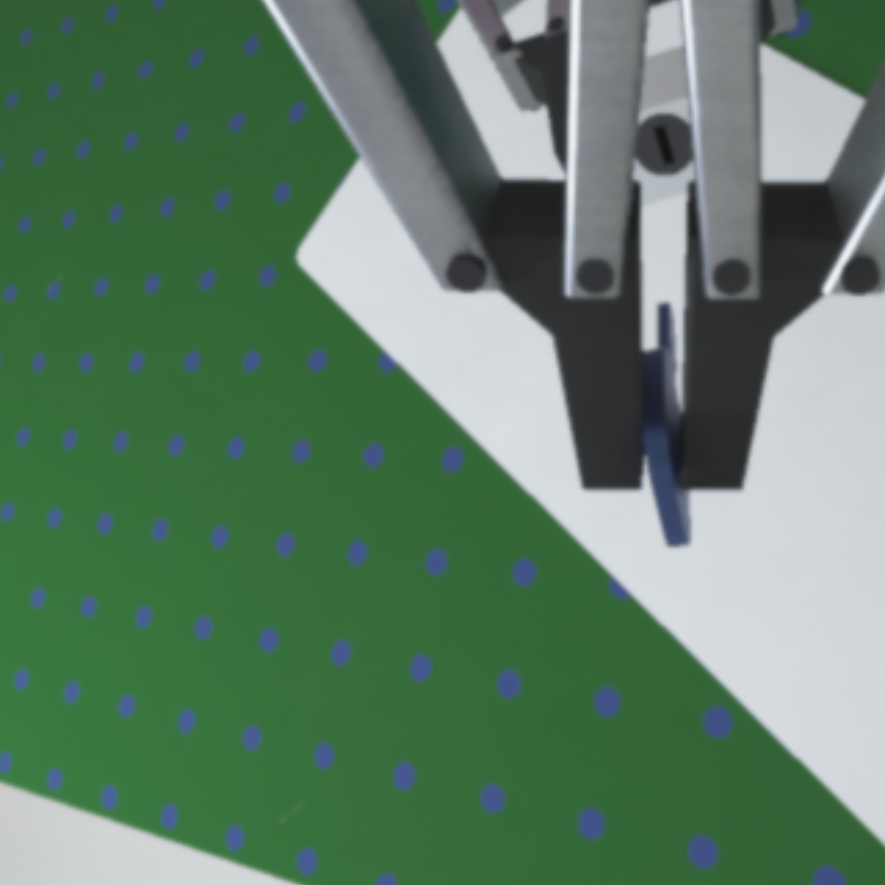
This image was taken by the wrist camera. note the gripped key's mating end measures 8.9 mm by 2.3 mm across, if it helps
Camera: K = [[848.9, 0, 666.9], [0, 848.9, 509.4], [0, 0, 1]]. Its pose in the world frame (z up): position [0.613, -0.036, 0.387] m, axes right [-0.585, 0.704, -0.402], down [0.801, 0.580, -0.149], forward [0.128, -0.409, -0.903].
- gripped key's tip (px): (666, 313)
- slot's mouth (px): (664, 145)
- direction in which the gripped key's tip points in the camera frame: [-0.01, -0.74, 0.67]
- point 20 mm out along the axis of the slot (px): (664, 185)
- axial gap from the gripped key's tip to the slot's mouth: 65.5 mm
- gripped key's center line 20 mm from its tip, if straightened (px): (666, 381)
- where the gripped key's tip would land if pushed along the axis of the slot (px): (666, 154)
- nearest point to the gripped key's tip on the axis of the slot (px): (663, 302)
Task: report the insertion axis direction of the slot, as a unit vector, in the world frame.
[-0.50, -0.70, -0.51]
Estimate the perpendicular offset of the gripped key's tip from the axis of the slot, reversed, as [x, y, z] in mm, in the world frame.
[-1.1, -0.6, 2.0]
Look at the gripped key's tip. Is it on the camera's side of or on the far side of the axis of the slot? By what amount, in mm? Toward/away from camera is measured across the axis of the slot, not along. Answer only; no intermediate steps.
2.3 mm to the far side
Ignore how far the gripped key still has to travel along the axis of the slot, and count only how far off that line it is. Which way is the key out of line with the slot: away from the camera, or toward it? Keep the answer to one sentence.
It is out of line away from the camera.
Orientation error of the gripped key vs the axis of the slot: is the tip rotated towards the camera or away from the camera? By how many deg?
1.2 deg towards
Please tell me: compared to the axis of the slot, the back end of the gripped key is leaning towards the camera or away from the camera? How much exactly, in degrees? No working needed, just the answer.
1.2 deg away
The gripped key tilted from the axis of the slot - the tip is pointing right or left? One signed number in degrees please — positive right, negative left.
-0.3
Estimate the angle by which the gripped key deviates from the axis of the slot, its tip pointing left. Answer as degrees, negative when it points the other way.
+0.3
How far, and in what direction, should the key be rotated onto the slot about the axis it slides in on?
7.1 degrees counterclockwise
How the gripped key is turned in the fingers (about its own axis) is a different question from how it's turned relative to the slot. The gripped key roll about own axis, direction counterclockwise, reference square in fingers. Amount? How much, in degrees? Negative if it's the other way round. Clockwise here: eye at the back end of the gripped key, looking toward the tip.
+9.6
